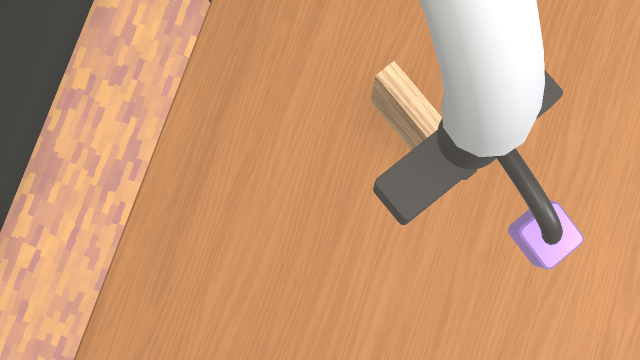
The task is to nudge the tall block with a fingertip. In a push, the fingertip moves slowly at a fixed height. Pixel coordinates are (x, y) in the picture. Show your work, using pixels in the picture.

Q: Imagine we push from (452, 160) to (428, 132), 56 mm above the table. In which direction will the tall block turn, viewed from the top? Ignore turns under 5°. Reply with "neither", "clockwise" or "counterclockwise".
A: Center of mass: (408, 113)
The line of the push goes through the center of mass.
That leaves almost no lever to turn it.
Answer: neither
